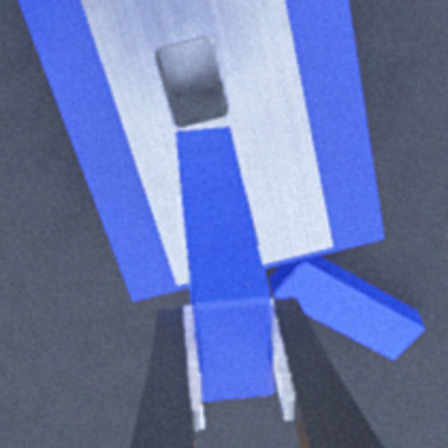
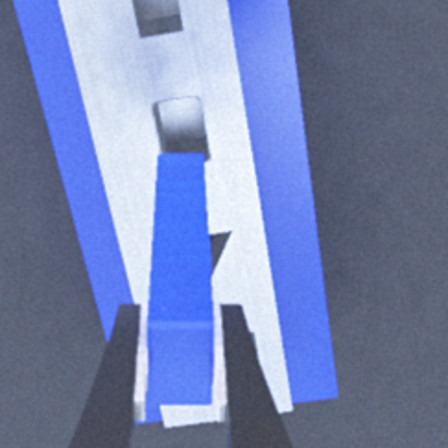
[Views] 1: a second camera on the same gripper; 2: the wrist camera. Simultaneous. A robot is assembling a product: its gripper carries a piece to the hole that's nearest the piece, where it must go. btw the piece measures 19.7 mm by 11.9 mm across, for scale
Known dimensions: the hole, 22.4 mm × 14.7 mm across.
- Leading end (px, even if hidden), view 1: (205, 168)
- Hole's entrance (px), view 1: (192, 85)
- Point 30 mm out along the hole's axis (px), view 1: (202, 139)
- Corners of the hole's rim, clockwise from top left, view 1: (152, 52), (210, 36), (230, 116), (176, 130)
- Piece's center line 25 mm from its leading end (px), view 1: (214, 226)
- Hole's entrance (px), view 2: (181, 134)
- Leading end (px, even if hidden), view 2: (180, 186)
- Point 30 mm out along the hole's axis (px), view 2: (180, 179)
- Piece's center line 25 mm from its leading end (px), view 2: (180, 242)
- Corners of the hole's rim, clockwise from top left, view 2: (150, 104), (198, 96), (211, 162), (164, 170)
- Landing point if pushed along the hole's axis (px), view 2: (181, 126)
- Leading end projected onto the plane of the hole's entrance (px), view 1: (193, 94)
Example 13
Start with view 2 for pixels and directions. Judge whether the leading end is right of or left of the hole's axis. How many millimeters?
0.0 mm
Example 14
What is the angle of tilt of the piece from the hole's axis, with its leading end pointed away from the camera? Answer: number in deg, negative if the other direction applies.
-2
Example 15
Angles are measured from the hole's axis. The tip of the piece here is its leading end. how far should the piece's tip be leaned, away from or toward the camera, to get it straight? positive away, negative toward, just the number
+2°
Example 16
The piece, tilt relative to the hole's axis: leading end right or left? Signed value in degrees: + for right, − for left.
-1
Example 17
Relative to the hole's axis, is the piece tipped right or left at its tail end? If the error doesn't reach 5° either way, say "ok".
ok
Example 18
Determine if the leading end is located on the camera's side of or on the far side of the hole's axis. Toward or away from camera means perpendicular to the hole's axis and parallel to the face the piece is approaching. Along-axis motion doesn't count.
Camera's side
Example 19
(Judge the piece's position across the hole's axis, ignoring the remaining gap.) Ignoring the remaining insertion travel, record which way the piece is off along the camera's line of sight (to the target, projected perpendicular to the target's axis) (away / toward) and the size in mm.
Toward, 2.5 mm
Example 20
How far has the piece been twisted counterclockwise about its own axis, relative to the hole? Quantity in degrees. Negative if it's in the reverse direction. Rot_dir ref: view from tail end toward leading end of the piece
-10
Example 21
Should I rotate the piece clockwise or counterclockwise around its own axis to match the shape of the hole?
Counterclockwise
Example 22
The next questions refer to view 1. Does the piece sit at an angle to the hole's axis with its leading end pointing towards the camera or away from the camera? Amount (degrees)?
2° away
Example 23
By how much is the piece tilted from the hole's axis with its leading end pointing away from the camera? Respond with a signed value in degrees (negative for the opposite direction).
2
